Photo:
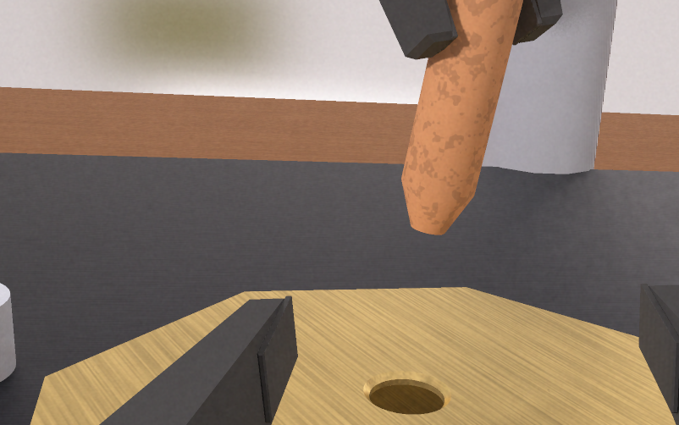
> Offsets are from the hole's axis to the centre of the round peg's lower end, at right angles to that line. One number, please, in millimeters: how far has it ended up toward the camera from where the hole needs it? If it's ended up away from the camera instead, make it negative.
-4.6 mm
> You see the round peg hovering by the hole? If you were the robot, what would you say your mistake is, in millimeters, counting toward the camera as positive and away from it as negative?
-4.6 mm
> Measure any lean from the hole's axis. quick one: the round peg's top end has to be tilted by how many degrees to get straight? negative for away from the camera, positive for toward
+2°
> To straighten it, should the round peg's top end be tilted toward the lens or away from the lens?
Toward the lens, 2 degrees.
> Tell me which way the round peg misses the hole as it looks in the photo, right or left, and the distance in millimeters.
Right, 1.4 millimeters
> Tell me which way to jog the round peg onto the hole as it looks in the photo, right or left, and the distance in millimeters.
Left, 1.4 millimeters
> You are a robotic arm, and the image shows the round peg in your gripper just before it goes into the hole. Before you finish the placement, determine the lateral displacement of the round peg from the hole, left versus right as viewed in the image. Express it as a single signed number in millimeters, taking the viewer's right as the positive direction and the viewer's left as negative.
+1.4 mm
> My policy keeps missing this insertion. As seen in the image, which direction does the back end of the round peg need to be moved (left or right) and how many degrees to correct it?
Left, 8 degrees
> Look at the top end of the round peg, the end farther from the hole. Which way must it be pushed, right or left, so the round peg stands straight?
Left
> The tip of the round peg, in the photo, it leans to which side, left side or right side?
left
